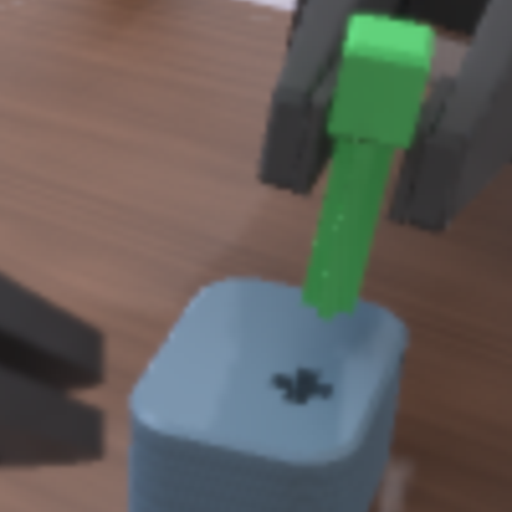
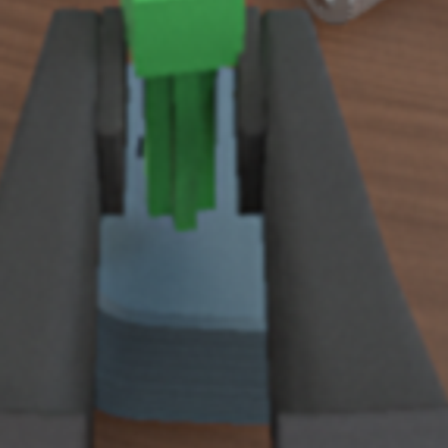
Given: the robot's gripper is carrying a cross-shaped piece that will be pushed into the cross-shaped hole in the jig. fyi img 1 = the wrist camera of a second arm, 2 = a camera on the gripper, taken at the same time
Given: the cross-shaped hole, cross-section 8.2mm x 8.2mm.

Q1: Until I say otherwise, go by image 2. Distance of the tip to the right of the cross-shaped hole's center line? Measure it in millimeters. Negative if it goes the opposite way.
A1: +1.9

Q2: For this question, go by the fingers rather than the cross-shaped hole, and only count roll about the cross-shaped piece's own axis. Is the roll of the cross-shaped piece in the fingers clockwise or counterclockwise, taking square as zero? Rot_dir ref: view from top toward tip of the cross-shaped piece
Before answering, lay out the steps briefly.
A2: Across its tip, its midline runs from x=147, y=210 to x=213, y=201
Square in the fingers, that would run from x=146, y=205 to x=214, y=205
So it's rolled about 10° counterclockwise
=> Counterclockwise

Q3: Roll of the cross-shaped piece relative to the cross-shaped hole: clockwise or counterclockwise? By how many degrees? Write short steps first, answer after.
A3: Across its tip, its midline runs from x=147, y=210 to x=213, y=201
Matched to the cross-shaped hole, that would run from x=146, y=205 to x=214, y=205
So it's rolled about 10° counterclockwise
=> Counterclockwise, 10°

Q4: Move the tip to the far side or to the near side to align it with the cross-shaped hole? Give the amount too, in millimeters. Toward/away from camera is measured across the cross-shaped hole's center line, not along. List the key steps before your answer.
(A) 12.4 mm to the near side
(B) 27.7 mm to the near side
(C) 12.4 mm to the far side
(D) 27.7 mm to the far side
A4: Image 2: tip at x=180, y=205, cross-shaped hole at x=172, y=149
Image 1: tip at x=327, y=304, cross-shaped hole at x=301, y=386
Let g be the gap along the axis, d the offset away from image 2's camera, and s the offset to the right in image 2
s ≈ 1.9 mm
In image 2 it looks -6.1 mm out along the axis: 0.66 g + 0.76 d - 0.01 s = -6.1
In image 1 it looks 11.1 mm out along the axis: 0.83 g - 0.53 d + 0.19 s = 11.1
Solving: g = 5.0 mm, d = -12.4 mm
=> C

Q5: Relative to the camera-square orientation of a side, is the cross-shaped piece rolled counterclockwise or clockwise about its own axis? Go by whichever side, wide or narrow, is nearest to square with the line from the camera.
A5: Counterclockwise
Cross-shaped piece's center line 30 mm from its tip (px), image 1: x=377, y=95
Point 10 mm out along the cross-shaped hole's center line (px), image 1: x=308, y=320
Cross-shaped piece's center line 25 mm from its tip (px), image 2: x=180, y=47
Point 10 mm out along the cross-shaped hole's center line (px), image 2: x=181, y=92
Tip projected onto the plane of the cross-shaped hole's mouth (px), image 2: x=175, y=233
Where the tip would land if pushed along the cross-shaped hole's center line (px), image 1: x=323, y=336

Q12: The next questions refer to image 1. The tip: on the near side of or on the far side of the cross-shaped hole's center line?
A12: Far side

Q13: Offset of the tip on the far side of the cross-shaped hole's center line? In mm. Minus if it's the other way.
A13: +12.3
